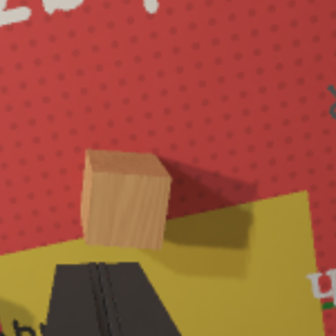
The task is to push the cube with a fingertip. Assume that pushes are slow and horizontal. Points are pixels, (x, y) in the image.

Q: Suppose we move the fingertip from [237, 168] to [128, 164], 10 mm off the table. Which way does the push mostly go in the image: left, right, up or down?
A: left

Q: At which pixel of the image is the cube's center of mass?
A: [121, 196]

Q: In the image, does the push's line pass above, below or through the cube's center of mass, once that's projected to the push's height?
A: Above it

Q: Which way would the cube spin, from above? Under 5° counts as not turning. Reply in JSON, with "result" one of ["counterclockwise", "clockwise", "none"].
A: {"result": "counterclockwise"}
